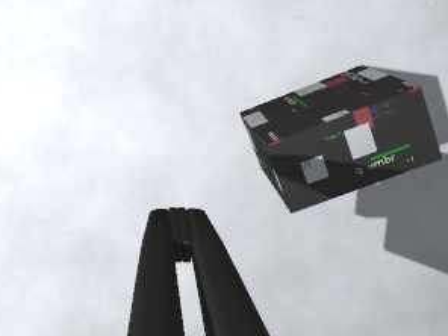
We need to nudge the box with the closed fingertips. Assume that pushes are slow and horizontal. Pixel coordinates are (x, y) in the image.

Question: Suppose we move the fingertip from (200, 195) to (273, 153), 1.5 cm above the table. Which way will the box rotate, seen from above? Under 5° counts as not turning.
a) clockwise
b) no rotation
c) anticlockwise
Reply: b
